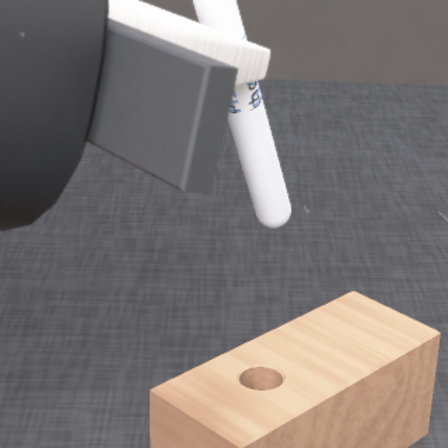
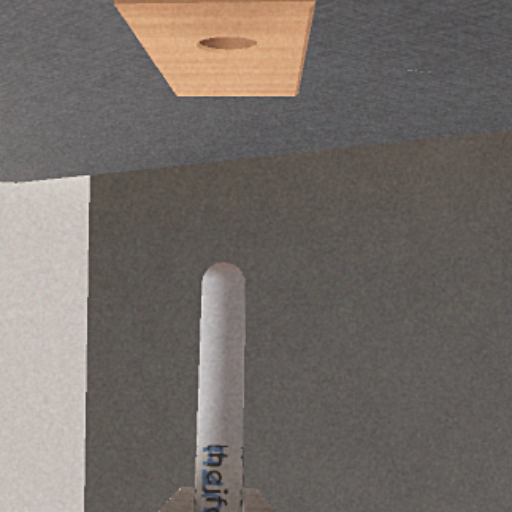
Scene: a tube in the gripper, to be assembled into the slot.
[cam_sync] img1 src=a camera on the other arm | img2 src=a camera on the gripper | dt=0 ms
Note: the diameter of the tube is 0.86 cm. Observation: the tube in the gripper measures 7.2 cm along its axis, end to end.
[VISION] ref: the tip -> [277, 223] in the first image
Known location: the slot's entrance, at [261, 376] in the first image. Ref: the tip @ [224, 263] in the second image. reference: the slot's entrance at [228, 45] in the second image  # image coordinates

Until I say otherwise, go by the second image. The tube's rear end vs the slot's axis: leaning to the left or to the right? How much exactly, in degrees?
0 degrees
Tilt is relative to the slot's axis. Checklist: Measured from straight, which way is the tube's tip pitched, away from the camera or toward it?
The tip is pitched 20° away from the camera.
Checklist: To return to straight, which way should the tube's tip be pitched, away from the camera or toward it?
The tip should be pitched 20° toward the camera.
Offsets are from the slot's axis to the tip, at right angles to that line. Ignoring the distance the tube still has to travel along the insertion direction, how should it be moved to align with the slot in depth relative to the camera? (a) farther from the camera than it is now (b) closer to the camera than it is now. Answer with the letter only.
b
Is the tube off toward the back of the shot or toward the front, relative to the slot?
Toward the back
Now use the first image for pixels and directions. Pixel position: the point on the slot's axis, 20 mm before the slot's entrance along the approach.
[264, 310]
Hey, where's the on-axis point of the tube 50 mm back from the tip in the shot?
[227, 47]
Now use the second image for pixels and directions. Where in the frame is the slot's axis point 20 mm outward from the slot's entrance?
[226, 145]
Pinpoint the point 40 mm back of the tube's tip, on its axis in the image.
[219, 470]
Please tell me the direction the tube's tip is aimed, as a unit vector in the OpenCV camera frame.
[0.03, -0.94, 0.35]
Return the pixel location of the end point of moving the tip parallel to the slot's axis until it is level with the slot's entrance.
[227, 49]
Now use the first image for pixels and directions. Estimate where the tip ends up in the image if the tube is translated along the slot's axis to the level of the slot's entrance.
[269, 373]
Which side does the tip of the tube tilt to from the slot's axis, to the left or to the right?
Right
